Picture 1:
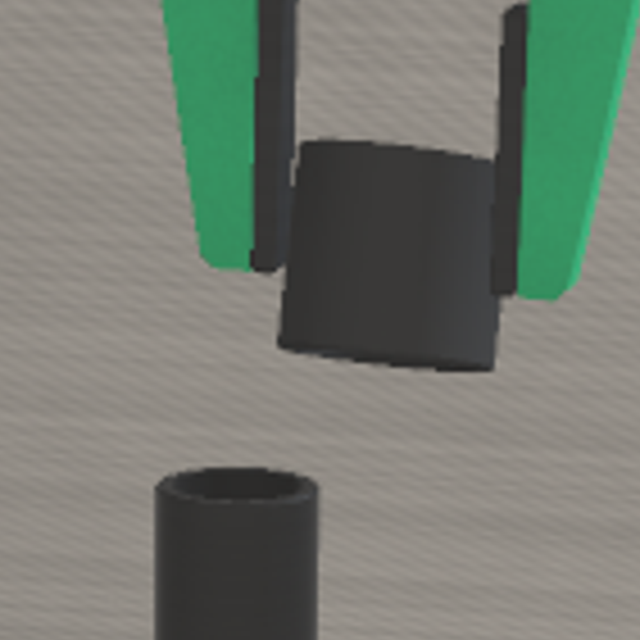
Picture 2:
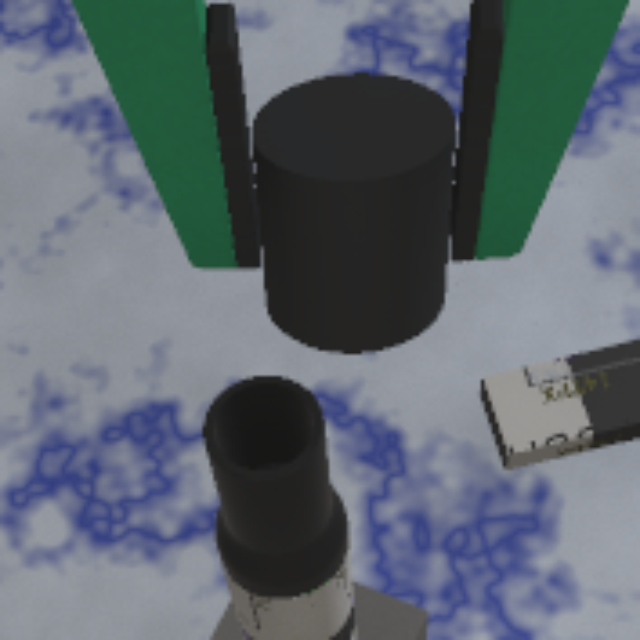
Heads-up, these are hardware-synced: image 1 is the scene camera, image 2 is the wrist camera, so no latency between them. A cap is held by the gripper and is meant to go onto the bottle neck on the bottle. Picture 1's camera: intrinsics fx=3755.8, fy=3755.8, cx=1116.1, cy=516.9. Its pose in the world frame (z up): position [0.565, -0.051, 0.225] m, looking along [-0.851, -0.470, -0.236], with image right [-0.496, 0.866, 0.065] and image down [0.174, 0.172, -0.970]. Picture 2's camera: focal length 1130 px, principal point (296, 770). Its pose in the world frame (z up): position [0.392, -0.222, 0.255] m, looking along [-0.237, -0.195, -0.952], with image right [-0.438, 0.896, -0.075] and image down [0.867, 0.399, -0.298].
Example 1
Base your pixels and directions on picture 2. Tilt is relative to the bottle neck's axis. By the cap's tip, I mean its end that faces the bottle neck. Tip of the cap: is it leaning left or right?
Left.
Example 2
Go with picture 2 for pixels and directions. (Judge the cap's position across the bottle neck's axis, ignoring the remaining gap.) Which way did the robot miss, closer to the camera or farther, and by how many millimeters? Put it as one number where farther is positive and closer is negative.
+6.9 mm
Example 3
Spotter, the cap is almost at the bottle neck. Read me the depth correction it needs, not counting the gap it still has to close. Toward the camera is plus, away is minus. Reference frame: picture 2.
+6.9 mm
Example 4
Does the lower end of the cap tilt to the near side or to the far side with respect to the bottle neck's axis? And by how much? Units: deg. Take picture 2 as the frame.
Near side, 15.6°
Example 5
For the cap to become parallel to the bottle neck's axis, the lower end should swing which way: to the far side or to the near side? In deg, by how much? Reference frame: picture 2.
Far side, 15.6°
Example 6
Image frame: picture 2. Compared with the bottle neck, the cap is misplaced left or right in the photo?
Right
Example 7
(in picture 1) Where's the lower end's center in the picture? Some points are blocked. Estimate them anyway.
(385, 360)
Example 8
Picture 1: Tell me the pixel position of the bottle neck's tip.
(237, 484)
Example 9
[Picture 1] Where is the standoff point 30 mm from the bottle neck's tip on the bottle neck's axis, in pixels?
(241, 131)
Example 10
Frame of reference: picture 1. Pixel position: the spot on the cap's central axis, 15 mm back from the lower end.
(404, 186)
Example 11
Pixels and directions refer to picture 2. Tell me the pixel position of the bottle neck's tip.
(263, 426)
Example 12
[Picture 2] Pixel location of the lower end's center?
(355, 298)
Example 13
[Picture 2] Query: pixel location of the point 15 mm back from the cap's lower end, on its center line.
(353, 152)
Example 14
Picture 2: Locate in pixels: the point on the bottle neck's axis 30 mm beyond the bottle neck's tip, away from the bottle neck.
(227, 217)
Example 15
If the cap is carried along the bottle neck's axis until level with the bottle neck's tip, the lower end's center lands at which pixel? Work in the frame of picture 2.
(357, 361)
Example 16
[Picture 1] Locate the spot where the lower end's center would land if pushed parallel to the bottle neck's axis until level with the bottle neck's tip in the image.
(383, 473)
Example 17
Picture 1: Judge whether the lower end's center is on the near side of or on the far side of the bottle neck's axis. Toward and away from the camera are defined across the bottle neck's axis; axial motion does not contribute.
Far side
